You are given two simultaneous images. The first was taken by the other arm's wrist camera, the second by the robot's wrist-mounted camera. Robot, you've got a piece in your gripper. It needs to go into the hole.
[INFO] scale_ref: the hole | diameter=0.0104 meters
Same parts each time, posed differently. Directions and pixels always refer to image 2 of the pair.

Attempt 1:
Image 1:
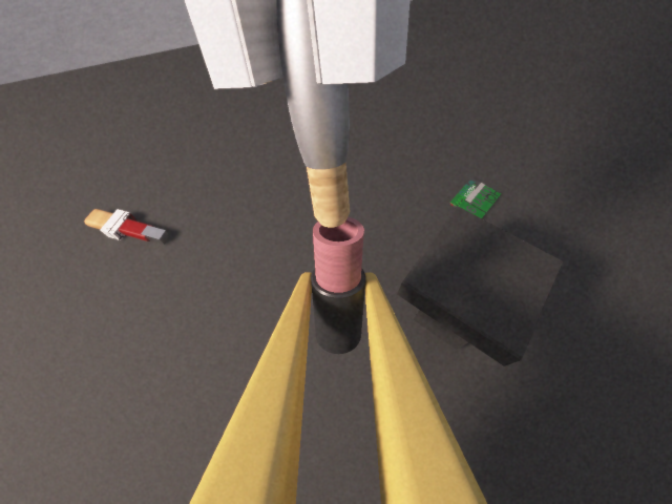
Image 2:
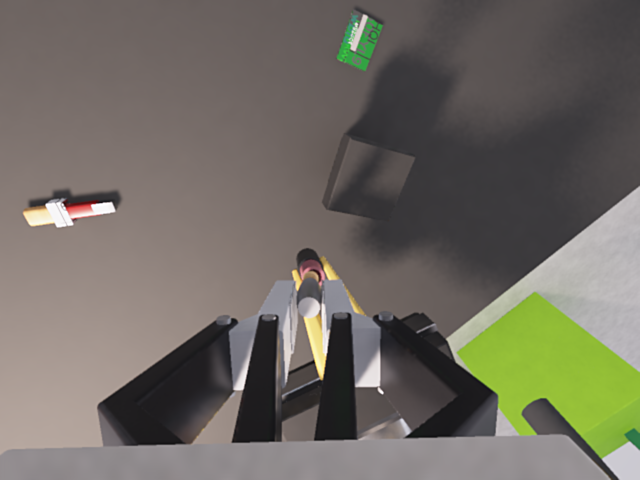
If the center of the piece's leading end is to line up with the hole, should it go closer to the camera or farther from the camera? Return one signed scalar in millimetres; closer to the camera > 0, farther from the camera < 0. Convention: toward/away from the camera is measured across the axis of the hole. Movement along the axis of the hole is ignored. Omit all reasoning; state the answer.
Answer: -1.1
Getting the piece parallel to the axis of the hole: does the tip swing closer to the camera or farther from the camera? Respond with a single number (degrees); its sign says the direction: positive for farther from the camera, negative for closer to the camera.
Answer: -2.0
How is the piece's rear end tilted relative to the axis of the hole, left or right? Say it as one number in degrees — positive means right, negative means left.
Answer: -5.7
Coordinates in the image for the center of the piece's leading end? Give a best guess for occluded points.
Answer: x=310, y=277

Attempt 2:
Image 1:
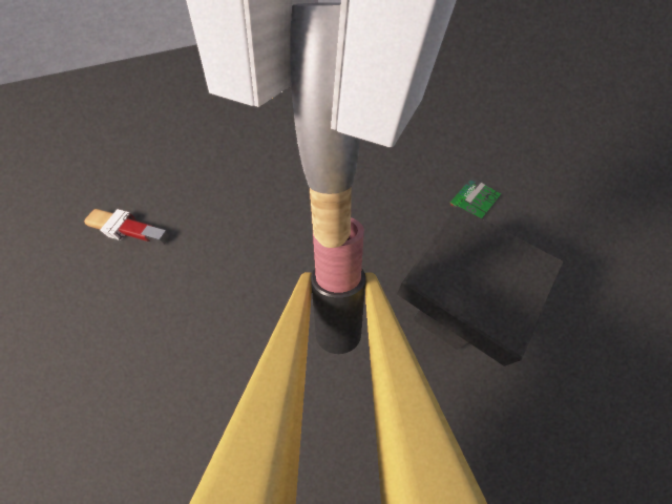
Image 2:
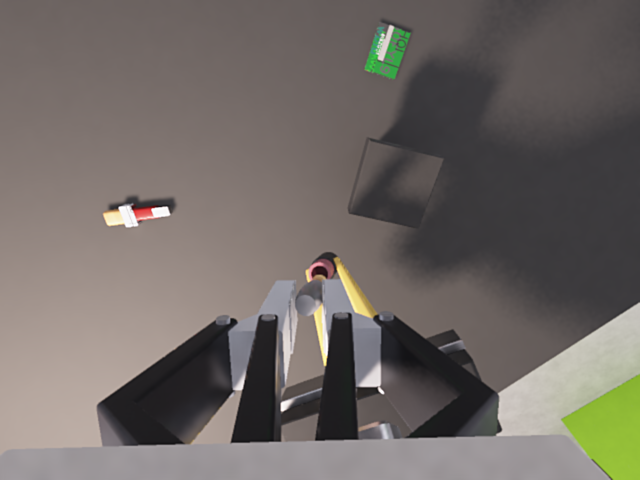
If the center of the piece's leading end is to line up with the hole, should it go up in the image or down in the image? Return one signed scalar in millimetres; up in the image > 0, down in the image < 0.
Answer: 4.6
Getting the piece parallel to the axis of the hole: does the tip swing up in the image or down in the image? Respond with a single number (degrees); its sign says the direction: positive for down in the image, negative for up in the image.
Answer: 2.1
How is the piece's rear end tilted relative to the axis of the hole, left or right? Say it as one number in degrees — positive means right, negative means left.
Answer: 0.1
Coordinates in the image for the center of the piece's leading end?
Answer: x=319, y=281

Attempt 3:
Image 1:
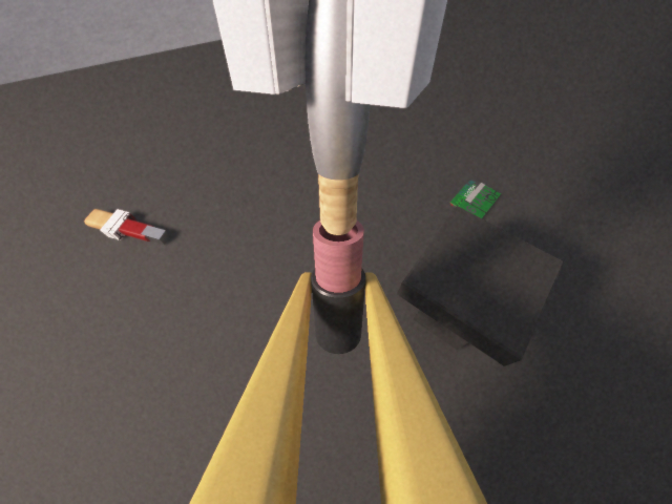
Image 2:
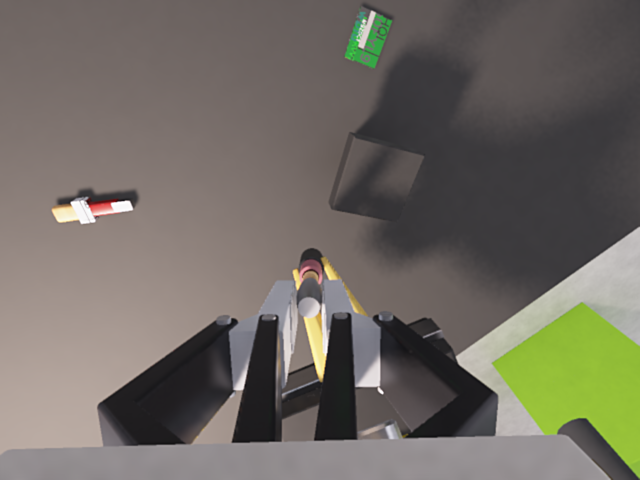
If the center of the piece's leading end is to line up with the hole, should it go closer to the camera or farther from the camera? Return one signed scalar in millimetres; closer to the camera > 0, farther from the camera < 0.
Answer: 0.0
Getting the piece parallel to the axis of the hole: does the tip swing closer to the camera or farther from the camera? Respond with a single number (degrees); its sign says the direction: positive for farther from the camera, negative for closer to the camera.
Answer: 0.0
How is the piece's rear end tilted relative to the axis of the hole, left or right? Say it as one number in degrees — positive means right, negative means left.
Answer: 0.0
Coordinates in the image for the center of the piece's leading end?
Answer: x=310, y=277

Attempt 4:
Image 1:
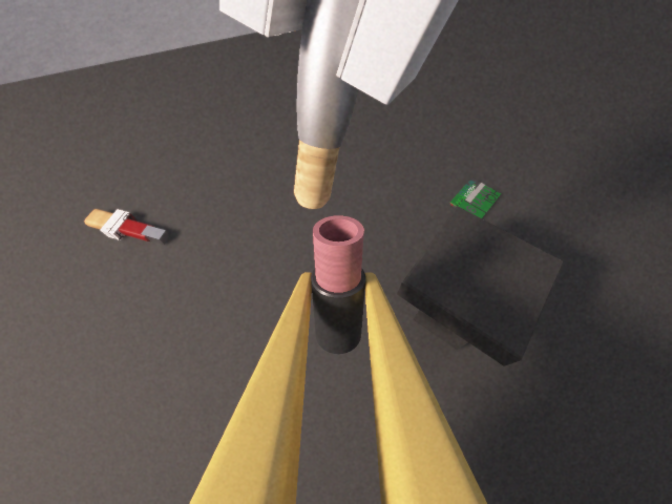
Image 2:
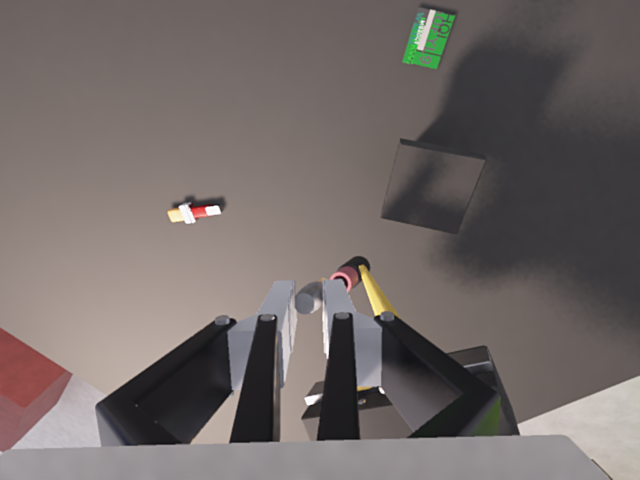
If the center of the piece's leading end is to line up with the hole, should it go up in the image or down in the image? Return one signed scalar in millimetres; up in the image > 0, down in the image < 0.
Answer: 0.0
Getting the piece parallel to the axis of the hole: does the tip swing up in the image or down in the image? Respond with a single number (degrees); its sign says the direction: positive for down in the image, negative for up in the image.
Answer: -5.8
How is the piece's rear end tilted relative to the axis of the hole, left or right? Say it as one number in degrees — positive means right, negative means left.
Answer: 8.9
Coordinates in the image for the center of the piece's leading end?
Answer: x=324, y=285
